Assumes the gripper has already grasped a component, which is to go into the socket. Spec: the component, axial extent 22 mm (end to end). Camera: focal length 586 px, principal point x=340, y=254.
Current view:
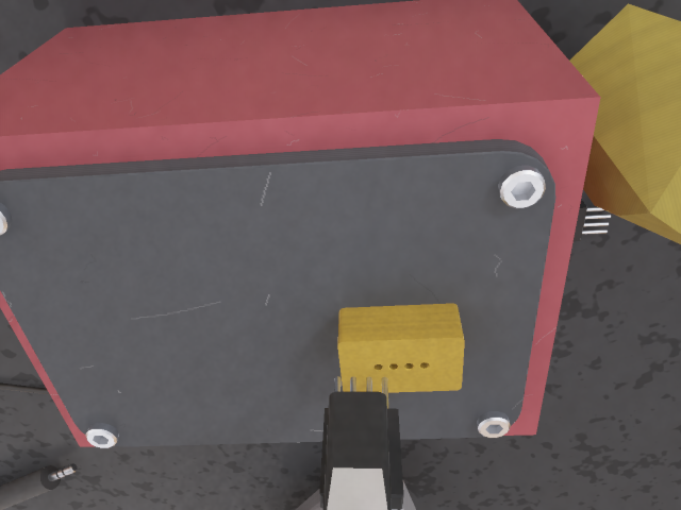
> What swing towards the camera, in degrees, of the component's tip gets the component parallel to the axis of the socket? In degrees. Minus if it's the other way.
0
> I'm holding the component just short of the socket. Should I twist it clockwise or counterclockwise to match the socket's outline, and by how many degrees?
Counterclockwise, 4 degrees.
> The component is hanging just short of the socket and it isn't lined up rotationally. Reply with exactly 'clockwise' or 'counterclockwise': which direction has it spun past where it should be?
clockwise
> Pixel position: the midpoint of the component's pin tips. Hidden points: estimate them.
x=361, y=378
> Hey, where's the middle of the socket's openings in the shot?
x=401, y=367
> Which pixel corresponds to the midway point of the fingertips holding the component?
x=357, y=444
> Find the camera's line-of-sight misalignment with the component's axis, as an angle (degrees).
49°
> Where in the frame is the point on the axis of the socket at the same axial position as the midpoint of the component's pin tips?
x=402, y=378
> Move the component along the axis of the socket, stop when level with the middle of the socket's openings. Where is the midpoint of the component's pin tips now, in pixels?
x=361, y=367
